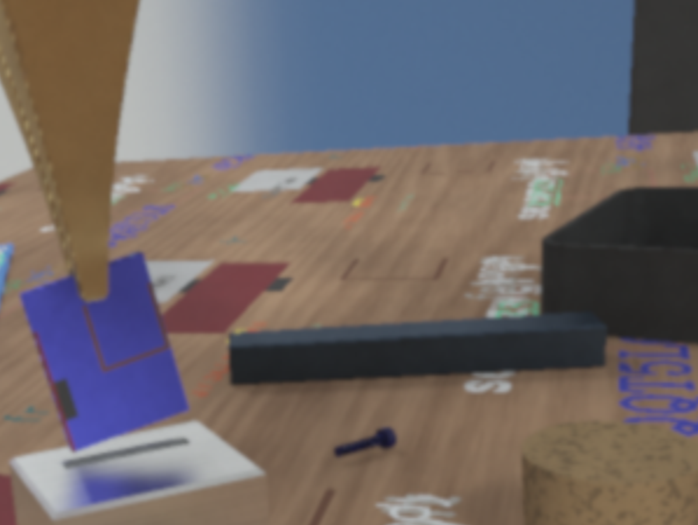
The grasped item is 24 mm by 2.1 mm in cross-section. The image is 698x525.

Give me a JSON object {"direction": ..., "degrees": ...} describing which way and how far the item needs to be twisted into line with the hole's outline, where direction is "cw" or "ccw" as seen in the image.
{"direction": "ccw", "degrees": 4}
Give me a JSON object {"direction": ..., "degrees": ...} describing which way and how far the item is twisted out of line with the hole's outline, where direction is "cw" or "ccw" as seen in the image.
{"direction": "cw", "degrees": 4}
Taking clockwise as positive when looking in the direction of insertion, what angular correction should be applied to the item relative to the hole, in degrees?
-4°
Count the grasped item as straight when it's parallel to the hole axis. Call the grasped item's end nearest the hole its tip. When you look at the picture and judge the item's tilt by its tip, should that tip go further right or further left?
The tip should go further left.
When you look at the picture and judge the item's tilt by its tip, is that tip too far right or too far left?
The tip is too far right.
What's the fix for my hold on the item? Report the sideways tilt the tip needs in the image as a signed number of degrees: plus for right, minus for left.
-11°
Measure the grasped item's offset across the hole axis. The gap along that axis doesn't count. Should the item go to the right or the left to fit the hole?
It should go to the left.
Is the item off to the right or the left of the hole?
It's off to the right.
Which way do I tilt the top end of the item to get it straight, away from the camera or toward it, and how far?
Toward the camera, 2 degrees
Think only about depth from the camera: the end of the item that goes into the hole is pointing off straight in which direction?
Toward the camera
